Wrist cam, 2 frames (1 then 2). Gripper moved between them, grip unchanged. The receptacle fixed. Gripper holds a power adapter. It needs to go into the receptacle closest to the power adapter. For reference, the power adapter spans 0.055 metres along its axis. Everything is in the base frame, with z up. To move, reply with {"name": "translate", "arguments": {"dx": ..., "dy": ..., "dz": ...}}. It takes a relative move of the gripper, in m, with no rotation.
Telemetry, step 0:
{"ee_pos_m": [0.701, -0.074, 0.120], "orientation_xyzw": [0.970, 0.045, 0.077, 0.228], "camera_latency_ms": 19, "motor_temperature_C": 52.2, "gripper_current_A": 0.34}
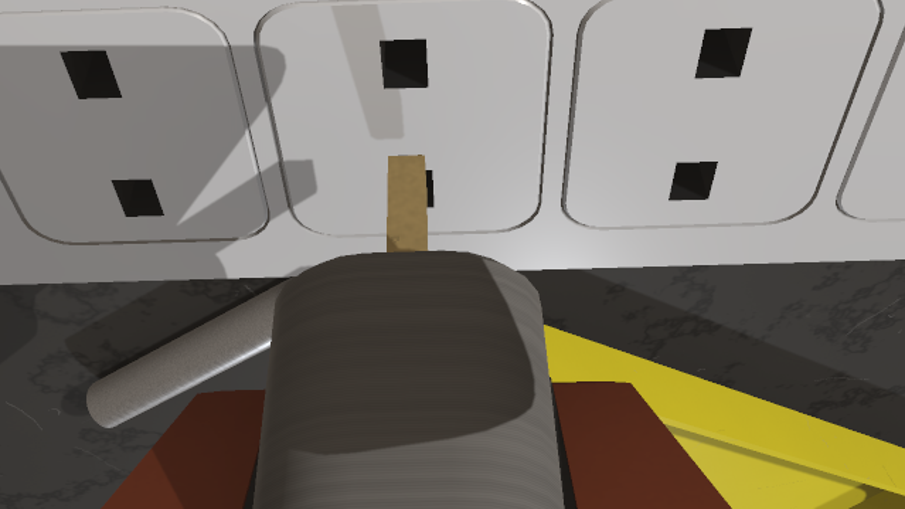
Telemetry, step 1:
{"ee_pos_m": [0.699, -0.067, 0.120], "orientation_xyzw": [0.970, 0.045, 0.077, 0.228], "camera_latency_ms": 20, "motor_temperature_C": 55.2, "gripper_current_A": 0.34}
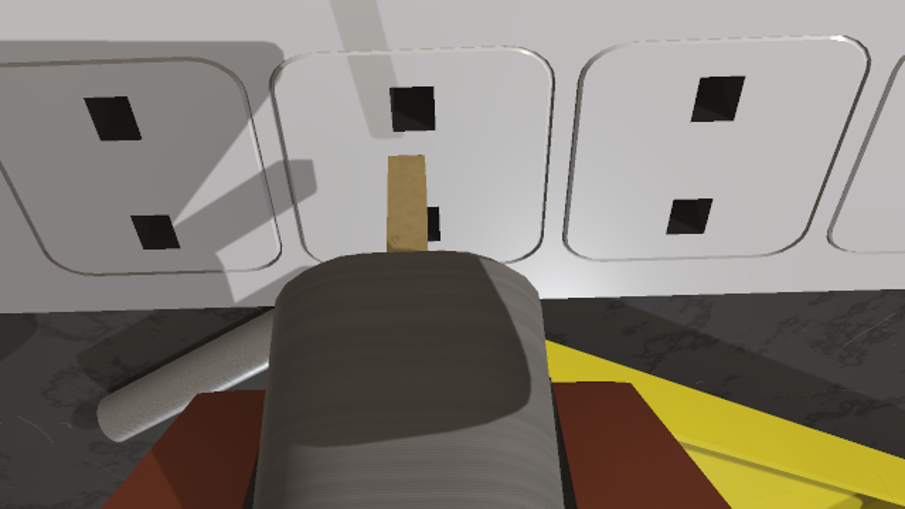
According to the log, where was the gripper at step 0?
[0.701, -0.074, 0.120]
